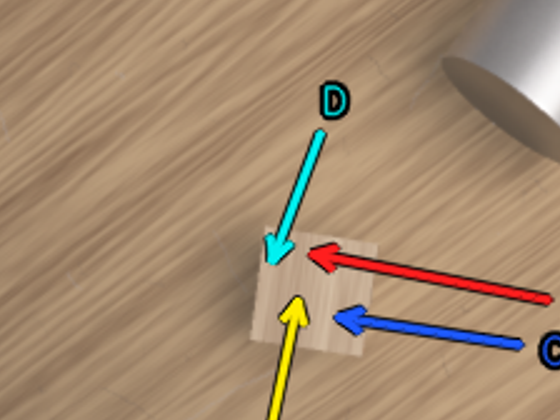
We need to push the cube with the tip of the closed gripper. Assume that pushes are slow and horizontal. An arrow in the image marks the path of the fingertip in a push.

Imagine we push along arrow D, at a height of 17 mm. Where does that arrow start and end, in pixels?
From [320, 133] to [272, 260]

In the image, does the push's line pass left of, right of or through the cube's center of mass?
Left of it

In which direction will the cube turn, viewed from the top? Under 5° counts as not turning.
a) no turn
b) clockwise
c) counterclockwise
c
